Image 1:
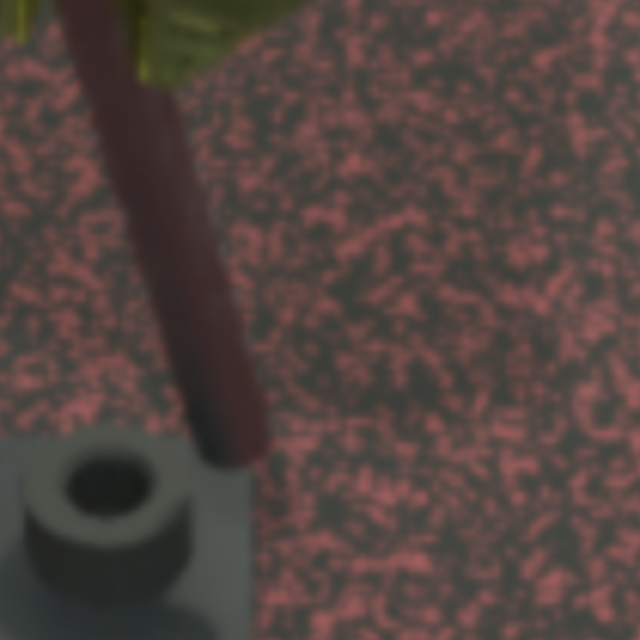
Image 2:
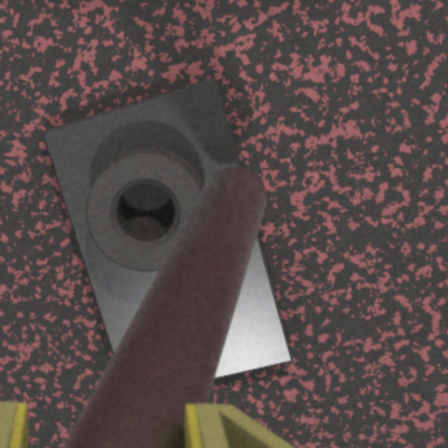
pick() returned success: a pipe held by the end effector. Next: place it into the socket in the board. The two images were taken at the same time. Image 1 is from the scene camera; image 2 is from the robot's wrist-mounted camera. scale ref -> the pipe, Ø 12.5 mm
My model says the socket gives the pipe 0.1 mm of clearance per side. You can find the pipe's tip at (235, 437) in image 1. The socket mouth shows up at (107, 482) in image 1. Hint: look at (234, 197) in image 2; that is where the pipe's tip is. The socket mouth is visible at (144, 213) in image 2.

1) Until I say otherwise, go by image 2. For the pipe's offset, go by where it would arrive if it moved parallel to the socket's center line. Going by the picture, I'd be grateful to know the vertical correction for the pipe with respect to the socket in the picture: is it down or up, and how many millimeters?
Down, 6 mm

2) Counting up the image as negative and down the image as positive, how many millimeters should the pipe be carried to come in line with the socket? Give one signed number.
+6 mm

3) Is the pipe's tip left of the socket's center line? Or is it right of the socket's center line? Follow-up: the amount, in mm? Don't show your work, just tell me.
Right, 18 mm

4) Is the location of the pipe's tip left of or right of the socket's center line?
Right

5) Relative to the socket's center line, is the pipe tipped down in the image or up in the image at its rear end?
Down

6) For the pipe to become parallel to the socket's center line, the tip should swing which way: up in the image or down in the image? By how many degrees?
Down, 9 degrees

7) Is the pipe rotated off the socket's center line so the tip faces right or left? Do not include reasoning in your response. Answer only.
Right

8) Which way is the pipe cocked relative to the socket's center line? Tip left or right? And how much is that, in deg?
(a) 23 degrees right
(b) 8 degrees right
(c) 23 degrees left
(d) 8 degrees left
b
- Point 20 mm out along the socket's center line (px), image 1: (102, 385)
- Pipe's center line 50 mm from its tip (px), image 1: (165, 210)
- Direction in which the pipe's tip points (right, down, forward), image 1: [0.16, 0.53, 0.83]
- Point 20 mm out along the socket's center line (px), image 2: (136, 234)
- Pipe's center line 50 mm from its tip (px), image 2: (188, 308)
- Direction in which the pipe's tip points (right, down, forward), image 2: [0.30, -0.37, 0.88]
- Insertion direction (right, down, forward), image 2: [0.16, -0.24, 0.96]
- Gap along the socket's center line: 9 mm
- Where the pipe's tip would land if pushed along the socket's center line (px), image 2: (233, 189)
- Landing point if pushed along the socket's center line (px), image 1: (235, 481)
